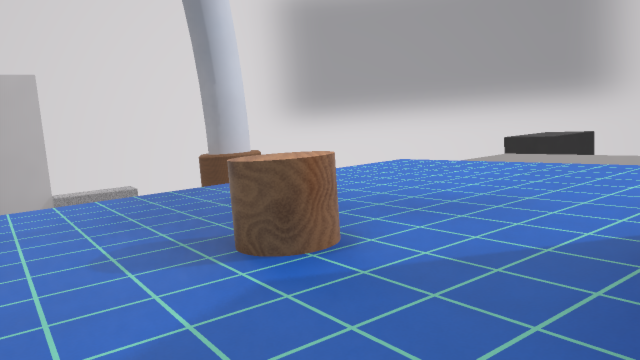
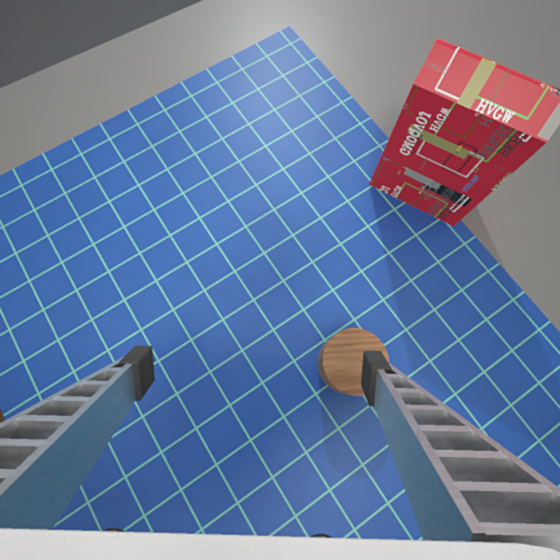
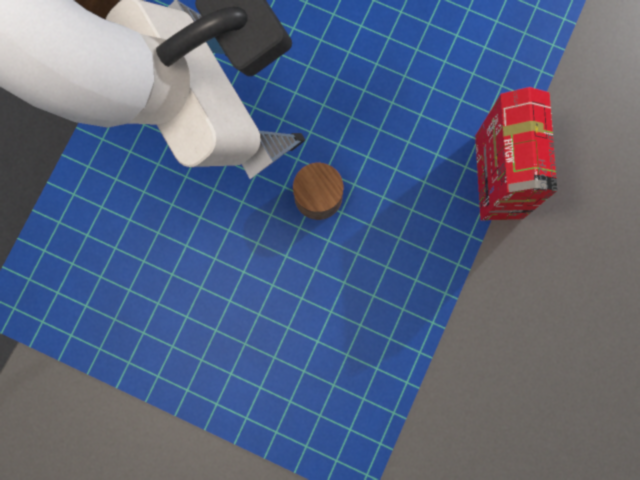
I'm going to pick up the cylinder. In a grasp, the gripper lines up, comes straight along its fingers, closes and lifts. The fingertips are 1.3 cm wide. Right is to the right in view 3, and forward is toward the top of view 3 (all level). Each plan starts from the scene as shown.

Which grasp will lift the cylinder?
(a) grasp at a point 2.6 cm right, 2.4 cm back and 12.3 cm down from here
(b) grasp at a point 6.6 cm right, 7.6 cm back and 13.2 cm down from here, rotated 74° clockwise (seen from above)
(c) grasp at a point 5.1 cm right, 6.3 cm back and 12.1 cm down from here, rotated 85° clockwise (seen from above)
(c)

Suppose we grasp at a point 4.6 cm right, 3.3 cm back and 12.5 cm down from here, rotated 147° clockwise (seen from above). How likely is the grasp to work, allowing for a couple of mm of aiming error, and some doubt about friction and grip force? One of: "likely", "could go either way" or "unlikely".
could go either way

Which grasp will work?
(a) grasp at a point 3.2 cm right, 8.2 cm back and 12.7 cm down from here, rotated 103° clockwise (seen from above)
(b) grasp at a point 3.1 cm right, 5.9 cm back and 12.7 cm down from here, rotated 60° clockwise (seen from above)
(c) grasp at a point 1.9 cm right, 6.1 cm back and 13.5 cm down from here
(b)
